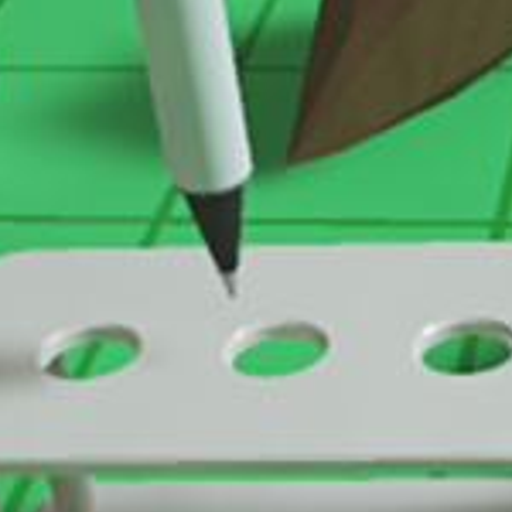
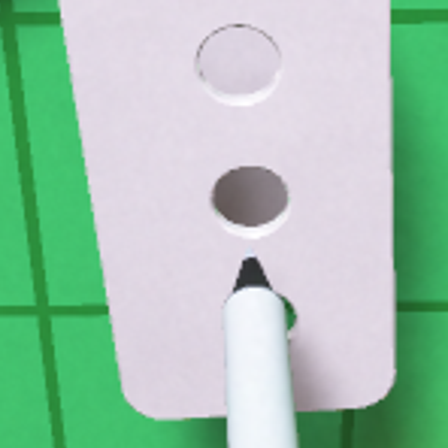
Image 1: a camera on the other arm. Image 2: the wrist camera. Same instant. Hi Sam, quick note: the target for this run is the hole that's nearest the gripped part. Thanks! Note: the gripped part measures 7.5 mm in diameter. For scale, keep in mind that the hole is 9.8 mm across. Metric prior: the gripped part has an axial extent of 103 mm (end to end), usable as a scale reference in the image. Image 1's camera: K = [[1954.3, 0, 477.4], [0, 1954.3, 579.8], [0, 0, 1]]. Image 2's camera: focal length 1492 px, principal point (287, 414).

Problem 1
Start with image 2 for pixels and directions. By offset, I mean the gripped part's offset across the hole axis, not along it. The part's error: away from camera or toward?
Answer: Away from the camera.
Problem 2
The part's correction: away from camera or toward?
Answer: Toward the camera.
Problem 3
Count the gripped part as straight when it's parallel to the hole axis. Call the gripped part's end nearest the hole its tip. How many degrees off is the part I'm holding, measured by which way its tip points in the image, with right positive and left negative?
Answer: -2°
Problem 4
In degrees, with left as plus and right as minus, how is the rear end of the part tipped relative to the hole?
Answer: -2°
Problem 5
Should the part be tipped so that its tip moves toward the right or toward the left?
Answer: Its tip should move toward the right.
